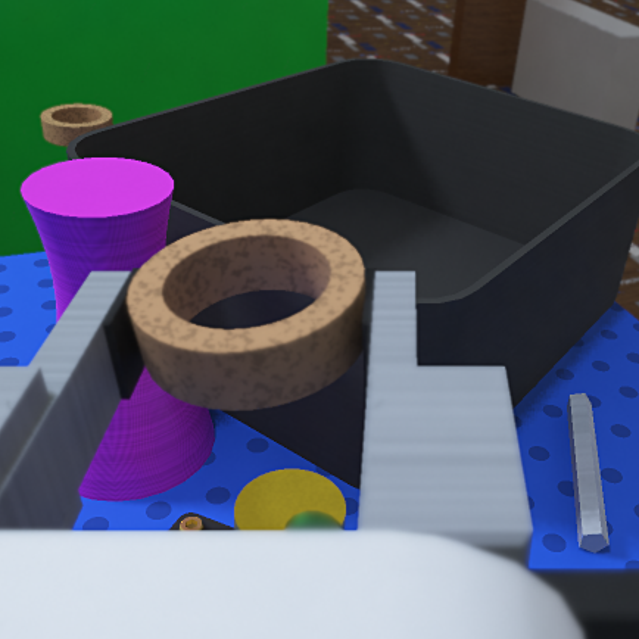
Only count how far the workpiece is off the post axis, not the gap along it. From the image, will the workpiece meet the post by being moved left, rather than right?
No

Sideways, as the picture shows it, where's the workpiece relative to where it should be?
Too far left

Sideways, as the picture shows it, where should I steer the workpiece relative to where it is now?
Further right

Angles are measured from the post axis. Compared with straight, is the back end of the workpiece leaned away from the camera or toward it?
Toward the camera

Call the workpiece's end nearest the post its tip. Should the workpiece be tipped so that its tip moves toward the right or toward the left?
Its tip should move toward the left.

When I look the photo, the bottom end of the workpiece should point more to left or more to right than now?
left

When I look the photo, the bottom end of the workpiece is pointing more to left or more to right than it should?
right

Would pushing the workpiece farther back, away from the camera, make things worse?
No

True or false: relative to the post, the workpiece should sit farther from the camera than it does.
True
